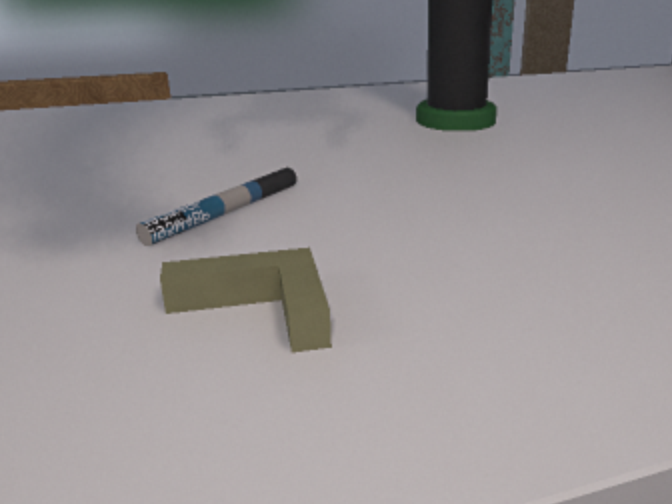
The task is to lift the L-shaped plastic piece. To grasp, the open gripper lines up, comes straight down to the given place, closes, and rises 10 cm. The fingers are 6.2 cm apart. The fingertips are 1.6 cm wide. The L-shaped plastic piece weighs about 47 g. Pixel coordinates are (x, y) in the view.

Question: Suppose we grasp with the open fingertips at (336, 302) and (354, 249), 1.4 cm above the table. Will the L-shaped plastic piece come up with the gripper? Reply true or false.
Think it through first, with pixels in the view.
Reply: Way in: a finger hits the L-shaped plastic piece at (323, 289).
Answer: false
